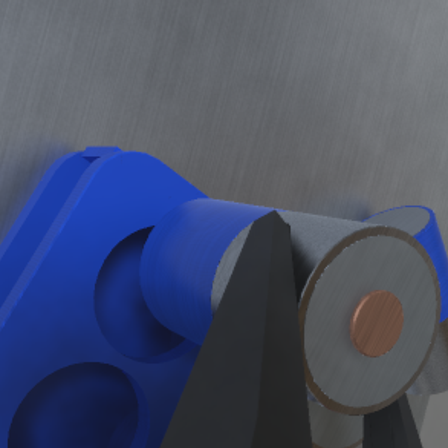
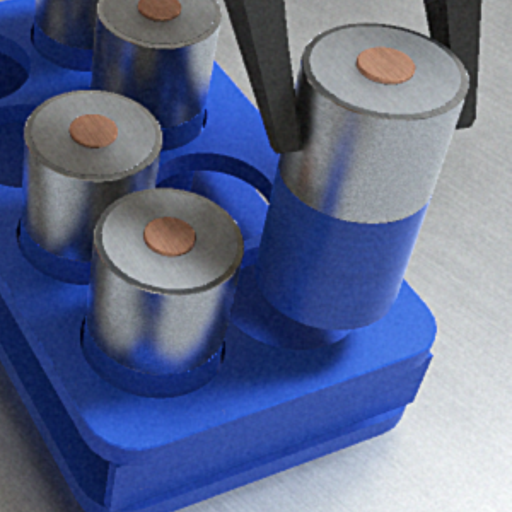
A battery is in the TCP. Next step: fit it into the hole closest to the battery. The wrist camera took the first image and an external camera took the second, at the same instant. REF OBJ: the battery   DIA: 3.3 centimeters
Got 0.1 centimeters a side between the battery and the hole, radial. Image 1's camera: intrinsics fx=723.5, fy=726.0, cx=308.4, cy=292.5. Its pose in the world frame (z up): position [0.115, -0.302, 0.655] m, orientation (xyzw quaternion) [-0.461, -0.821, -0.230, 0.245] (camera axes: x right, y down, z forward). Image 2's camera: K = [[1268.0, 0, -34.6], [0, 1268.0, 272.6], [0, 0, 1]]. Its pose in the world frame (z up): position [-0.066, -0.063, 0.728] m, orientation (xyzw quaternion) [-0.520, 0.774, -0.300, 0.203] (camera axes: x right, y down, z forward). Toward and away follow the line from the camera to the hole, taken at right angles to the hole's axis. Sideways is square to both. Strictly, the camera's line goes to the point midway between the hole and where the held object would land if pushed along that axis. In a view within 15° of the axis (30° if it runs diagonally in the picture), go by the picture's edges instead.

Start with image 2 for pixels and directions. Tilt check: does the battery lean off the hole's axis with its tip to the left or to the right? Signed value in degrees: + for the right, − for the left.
+1
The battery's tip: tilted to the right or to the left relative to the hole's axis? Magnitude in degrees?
1° right
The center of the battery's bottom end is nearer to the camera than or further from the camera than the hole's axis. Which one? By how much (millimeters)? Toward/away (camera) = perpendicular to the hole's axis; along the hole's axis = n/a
6 mm nearer
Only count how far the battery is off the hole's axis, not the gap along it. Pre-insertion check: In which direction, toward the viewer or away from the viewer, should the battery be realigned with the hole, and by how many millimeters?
Away from the viewer, 6 mm
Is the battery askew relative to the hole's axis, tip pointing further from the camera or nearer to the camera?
Nearer
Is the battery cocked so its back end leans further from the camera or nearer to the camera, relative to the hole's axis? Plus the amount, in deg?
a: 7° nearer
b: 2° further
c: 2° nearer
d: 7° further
b
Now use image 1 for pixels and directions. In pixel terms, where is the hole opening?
(161, 295)
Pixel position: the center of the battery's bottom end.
(204, 268)
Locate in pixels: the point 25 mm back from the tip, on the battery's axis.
(261, 286)
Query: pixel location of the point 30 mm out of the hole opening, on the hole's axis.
(223, 316)
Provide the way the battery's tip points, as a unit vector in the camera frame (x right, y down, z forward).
[-0.59, -0.18, 0.79]
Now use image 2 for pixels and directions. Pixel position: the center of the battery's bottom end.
(325, 279)
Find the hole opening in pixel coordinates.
(288, 295)
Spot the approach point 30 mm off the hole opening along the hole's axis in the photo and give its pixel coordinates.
(312, 209)
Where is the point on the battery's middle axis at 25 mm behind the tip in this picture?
(347, 200)
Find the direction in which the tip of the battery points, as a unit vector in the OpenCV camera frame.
[0.00, 0.70, 0.71]
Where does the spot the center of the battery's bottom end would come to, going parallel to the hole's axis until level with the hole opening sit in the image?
(312, 319)
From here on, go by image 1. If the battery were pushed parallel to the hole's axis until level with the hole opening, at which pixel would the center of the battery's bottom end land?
(175, 261)
